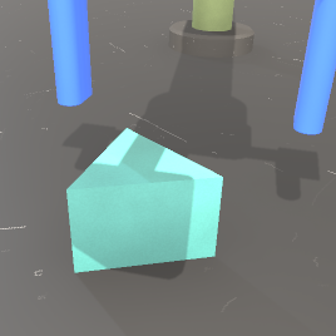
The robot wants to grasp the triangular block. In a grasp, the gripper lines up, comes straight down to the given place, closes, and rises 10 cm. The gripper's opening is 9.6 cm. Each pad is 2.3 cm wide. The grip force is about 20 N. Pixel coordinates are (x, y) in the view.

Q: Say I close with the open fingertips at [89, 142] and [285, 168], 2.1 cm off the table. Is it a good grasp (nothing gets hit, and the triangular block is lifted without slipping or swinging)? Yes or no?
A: No
